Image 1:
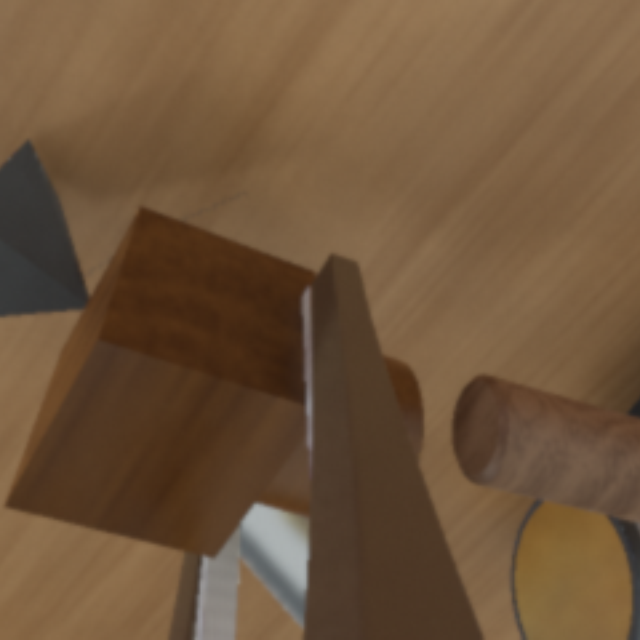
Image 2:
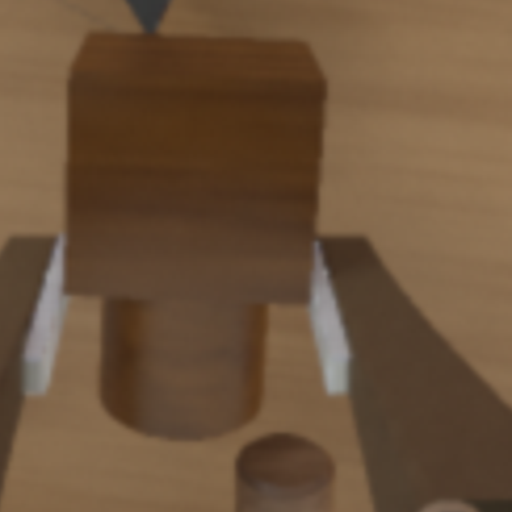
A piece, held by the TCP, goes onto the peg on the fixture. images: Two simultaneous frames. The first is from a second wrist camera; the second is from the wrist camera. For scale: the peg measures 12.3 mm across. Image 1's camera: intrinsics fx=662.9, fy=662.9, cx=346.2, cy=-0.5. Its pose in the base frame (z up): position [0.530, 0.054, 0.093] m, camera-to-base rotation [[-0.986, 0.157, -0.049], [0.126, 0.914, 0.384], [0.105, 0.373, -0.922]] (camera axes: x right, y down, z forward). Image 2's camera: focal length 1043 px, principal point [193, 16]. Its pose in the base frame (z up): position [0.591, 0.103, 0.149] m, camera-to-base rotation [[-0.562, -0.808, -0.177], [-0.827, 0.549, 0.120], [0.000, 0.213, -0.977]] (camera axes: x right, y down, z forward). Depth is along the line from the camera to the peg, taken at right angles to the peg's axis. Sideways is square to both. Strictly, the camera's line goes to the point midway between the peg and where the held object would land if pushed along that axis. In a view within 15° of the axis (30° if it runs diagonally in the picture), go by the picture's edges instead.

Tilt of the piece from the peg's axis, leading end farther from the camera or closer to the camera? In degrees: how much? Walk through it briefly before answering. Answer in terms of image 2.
If it were straight, the piece would be seen about 58° from end-on
It's seen about 59° from end-on
Its rear end leans 59 - 58 = 1° farther from the camera, so its leading end points closer to the camera
Answer: Closer, 1°
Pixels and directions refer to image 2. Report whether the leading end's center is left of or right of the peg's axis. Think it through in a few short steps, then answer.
Leading end at [180, 394], peg at [284, 459]
Gap along the axis ≈ 5.7 mm
Pushed straight on, it lands at [181, 434]
Its miss has a component of 104.0 px left
Scale that way ≈ 8.03 px/mm
Offset = 104.0 / 8.03 = 13.0 mm
Answer: Left
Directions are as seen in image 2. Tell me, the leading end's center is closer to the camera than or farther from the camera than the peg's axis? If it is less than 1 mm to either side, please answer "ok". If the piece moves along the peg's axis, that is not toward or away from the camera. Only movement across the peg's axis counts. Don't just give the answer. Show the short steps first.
Image 2: leading end at [180, 394], peg at [284, 459]
Image 1: leading end at [383, 441], peg at [474, 425]
Let g be the gap along the axis, d the offset away from image 2's camera, and s the offset to the right in image 2
s ≈ -12.9 mm
In image 2 it looks 6.8 mm out along the axis: 0.82 g + 0.58 d + 0.03 s = 6.8
In image 1 it looks 4.7 mm across the axis (down is positive): -0.78 d - 0.63 s = 4.7
Solving: g = 5.7 mm, d = 4.4 mm
Answer: Farther
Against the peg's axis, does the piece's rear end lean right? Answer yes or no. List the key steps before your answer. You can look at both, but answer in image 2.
Leading end at [180, 394]
30 mm back along its center line: [192, 168]
If it were straight, that would be at [180, 170]
The difference has a component of 11.4 px right
At about 8.32 px/mm, that's 11.4 / 8.32 = 1.4 mm
Its rear end leans asin(1.4 / 30) = 3° that way, so its leading end points left
Answer: Yes
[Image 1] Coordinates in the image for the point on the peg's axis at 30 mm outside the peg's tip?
[260, 369]
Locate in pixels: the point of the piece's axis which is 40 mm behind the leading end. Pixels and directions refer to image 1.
[110, 355]
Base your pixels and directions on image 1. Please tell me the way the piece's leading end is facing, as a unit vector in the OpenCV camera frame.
[0.87, 0.43, 0.25]
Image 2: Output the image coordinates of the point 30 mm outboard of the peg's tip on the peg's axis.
[289, 232]
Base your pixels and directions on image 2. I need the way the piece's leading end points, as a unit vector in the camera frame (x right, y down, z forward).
[-0.05, 0.98, 0.19]
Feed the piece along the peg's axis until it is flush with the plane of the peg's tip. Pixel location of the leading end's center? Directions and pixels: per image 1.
[418, 450]
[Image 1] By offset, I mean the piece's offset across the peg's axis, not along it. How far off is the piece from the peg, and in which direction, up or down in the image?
4.4 mm down
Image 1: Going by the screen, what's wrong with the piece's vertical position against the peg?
It's low
